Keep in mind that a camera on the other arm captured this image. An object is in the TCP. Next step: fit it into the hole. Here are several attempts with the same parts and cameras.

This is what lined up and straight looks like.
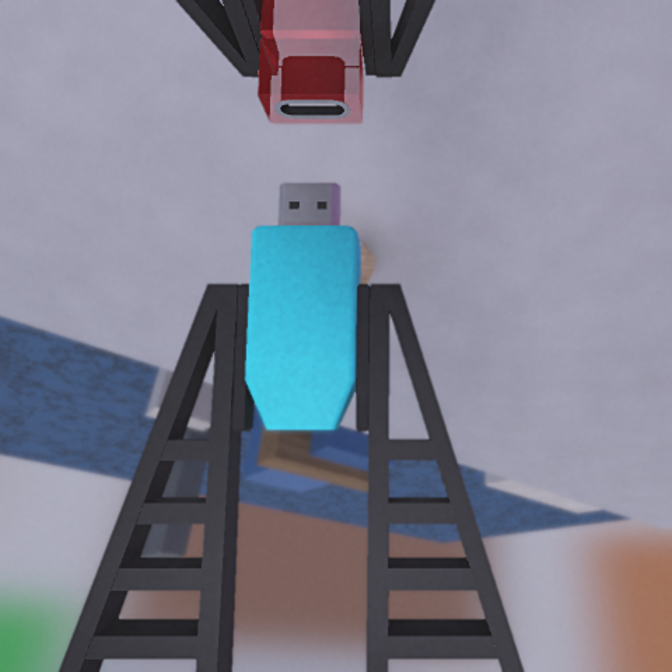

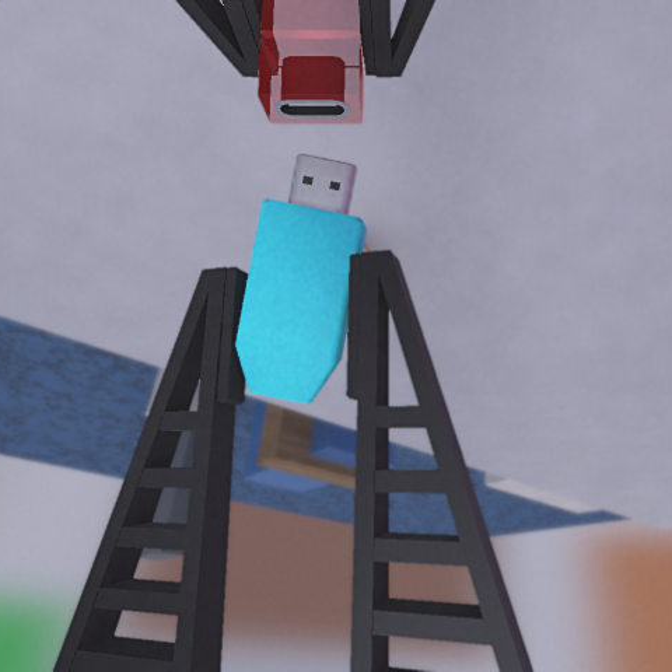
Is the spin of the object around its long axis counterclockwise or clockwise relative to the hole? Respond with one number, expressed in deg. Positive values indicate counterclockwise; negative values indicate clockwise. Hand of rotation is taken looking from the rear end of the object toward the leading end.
-1
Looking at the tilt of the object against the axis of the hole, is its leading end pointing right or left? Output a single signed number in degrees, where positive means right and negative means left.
9
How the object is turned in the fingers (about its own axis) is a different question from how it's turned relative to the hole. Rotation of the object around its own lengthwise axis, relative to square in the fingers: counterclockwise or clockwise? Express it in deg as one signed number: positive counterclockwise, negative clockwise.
-16
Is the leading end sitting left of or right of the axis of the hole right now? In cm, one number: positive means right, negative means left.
0.22
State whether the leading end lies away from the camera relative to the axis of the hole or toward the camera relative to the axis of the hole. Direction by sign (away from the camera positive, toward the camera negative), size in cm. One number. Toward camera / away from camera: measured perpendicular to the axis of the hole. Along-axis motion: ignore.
-0.14
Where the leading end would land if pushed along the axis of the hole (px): x=328, y=105
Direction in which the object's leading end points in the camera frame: [0.20, -0.98, -0.06]

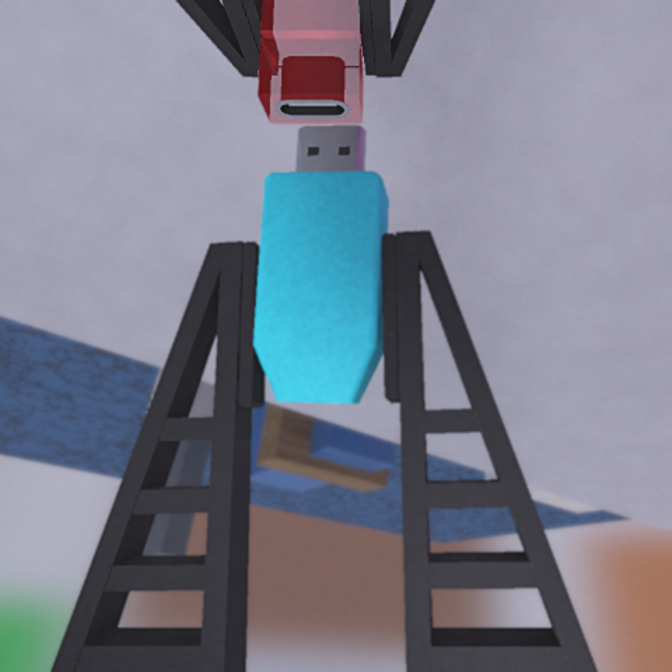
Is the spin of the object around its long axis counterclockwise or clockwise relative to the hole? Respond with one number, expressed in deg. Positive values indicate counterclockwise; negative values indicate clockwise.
5
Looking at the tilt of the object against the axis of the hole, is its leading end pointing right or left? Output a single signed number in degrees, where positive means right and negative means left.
1
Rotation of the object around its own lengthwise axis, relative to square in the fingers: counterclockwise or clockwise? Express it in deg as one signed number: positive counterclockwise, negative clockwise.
0
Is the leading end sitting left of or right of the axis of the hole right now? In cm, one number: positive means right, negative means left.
0.26
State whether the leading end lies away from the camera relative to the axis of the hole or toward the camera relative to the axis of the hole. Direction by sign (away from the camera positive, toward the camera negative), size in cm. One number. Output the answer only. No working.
-0.95
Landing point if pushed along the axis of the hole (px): x=333, y=69
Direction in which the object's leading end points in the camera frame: [0.03, -0.99, 0.15]

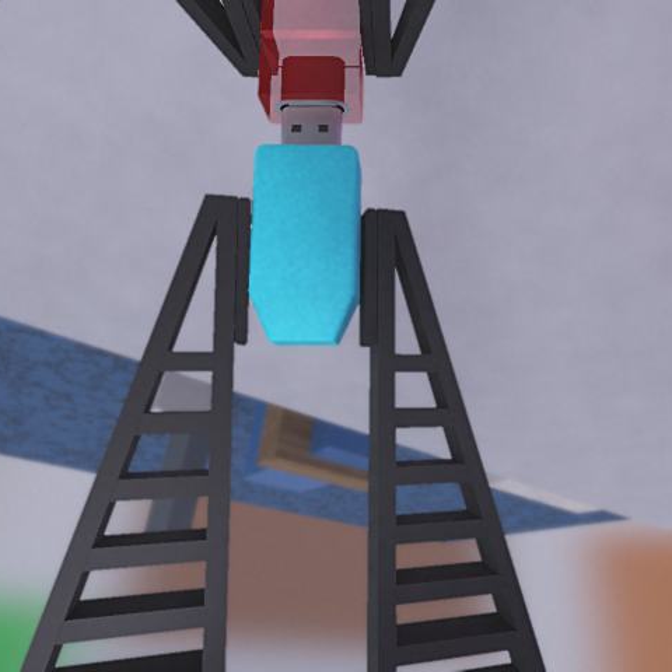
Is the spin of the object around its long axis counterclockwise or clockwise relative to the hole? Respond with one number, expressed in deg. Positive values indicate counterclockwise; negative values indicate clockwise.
0
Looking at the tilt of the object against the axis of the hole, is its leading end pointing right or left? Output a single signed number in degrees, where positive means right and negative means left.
0
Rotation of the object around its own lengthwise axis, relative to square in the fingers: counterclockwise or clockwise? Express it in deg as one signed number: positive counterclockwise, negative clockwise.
16
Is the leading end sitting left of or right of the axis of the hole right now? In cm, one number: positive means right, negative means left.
0.00
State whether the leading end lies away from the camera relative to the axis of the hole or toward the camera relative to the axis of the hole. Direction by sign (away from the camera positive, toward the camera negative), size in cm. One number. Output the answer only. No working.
0.00
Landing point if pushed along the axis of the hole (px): x=312, y=109
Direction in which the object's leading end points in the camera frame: [0.01, -0.99, 0.15]

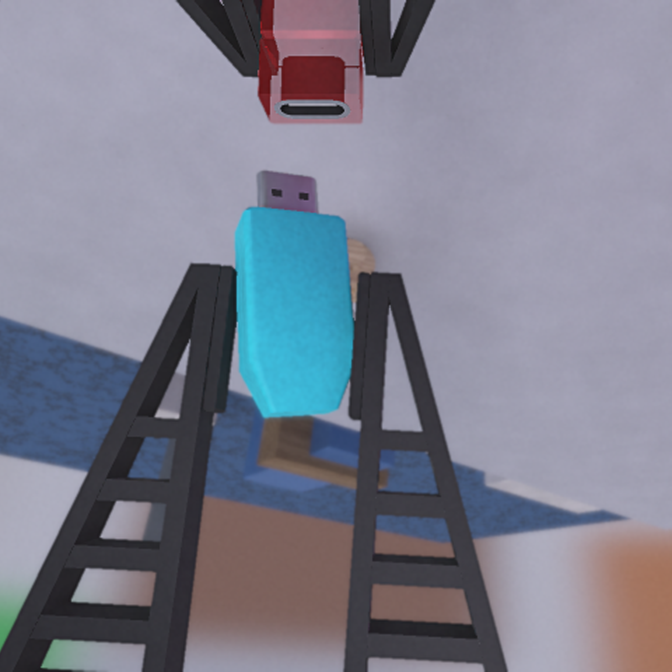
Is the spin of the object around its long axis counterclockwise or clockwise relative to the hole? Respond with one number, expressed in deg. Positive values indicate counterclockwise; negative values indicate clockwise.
-26
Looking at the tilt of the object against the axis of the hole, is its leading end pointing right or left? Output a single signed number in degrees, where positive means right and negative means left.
-5
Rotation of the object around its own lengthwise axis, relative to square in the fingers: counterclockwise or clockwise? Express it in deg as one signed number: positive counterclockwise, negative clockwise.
-26
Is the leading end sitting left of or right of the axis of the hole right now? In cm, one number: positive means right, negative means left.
-0.32
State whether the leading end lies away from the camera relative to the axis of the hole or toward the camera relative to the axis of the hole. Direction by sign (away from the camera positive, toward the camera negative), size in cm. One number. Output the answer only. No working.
0.17
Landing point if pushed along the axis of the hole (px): x=289, y=113
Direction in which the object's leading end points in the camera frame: [-0.11, -0.97, 0.24]

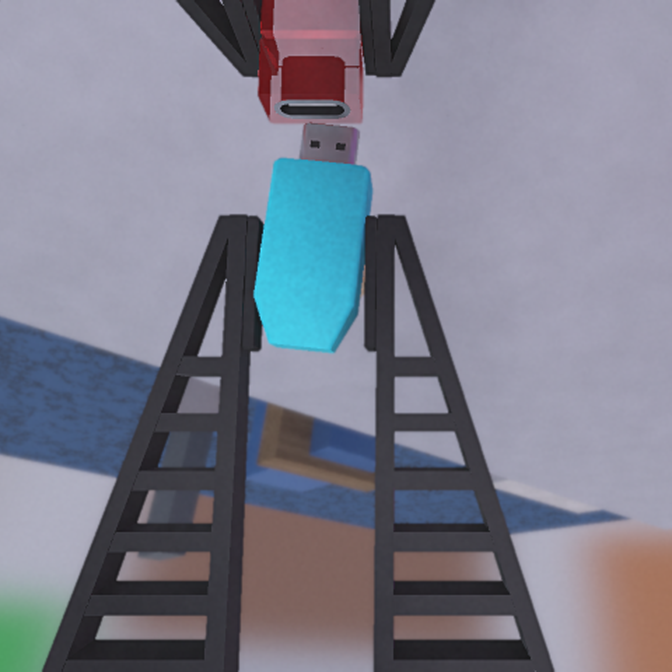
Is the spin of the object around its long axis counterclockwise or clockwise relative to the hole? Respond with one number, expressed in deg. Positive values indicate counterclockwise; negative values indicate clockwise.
0
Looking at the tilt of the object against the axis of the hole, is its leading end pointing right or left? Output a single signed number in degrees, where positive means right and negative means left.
6
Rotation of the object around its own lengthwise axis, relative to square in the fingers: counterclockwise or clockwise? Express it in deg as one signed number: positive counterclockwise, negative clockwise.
0
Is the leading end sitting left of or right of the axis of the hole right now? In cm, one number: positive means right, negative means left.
0.28
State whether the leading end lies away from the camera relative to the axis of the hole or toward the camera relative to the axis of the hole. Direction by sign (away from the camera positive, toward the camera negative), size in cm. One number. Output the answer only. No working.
0.37
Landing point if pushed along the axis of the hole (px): x=332, y=124
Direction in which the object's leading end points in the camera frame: [0.10, -0.98, 0.15]

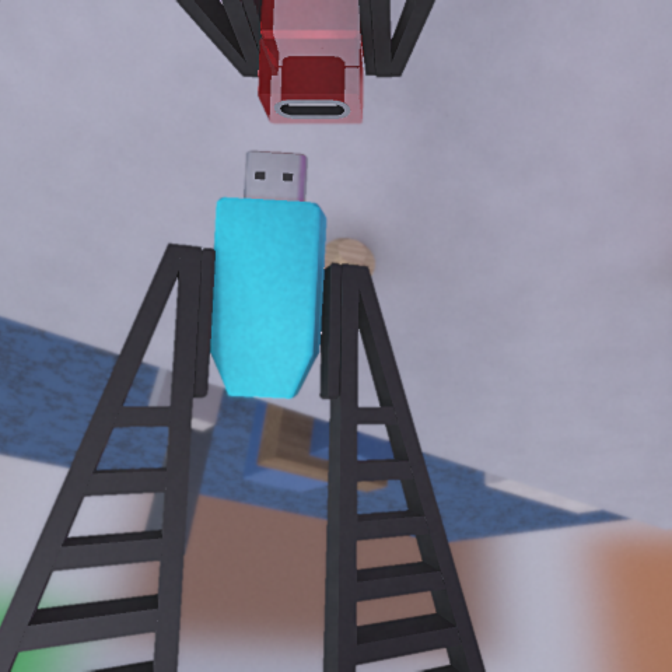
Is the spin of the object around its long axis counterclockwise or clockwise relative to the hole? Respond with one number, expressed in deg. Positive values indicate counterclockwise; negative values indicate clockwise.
-1
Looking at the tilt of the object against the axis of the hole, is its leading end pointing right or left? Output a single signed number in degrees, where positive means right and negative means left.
1
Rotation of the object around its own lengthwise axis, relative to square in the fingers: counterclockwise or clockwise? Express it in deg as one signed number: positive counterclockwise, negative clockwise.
23
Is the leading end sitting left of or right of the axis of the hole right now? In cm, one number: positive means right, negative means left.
-0.45
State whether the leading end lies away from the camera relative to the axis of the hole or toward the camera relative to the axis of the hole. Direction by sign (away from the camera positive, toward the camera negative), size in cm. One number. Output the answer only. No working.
0.00
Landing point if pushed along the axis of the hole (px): x=279, y=105
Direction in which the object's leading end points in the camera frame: [0.05, -1.00, 0.00]
